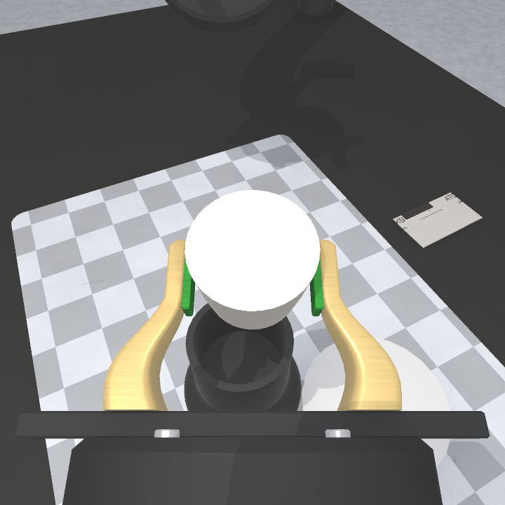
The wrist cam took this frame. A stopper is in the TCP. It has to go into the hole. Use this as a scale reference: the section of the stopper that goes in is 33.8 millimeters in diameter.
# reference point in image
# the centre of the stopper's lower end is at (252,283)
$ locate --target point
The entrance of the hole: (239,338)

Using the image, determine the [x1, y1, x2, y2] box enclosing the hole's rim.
[193, 298, 286, 384]
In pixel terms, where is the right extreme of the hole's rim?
(286,336)
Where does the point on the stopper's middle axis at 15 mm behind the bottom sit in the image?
(252,265)
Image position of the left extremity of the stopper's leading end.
(206,285)
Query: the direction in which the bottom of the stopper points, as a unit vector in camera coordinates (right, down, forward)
[0.00, 0.44, 0.90]
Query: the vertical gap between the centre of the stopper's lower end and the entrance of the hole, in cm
2.7 cm
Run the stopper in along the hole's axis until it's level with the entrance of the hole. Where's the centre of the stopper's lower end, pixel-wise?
(252,323)
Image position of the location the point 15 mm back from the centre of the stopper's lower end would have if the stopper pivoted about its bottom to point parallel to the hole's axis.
(252,255)
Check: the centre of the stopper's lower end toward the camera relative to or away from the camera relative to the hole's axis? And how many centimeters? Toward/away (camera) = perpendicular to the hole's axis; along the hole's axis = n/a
Away, 0.6 cm
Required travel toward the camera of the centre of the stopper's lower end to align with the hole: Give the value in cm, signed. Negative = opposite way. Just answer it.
0.6
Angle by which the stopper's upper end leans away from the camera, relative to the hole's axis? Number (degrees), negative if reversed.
-13
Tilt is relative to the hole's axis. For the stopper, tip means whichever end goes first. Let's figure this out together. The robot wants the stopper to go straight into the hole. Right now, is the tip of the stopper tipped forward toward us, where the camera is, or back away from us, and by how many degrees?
Back away from us, 13 degrees.
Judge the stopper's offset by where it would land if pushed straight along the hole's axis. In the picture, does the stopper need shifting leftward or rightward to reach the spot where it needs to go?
It needs shifting leftward.
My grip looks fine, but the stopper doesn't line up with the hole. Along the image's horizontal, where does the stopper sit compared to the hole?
To the right of it.
